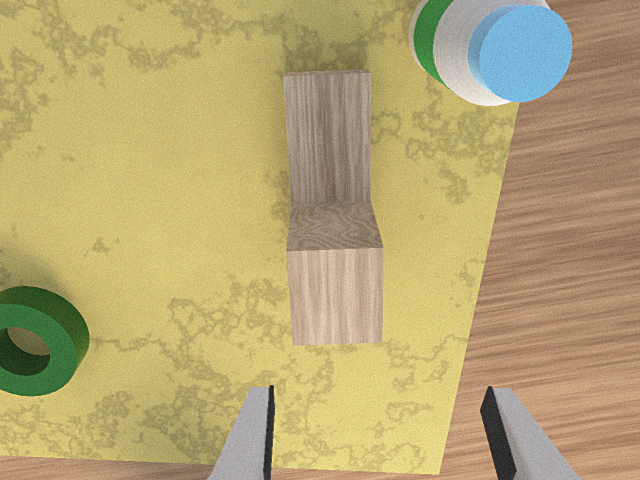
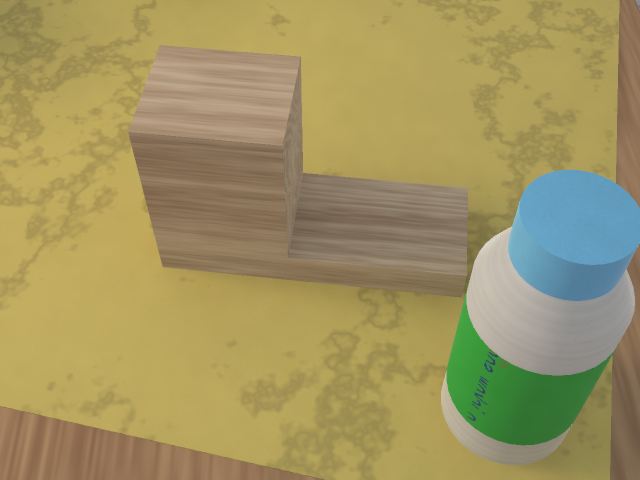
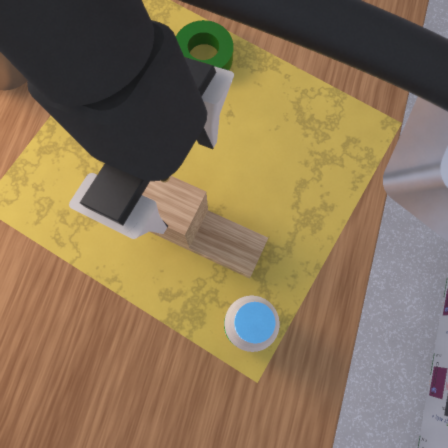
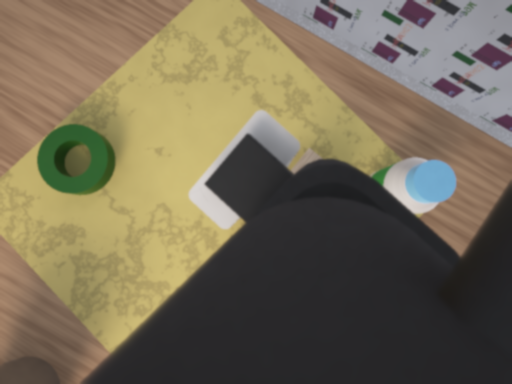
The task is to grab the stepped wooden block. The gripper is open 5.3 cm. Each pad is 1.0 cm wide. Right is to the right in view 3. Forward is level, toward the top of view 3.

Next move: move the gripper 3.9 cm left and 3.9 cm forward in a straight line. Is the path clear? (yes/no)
yes
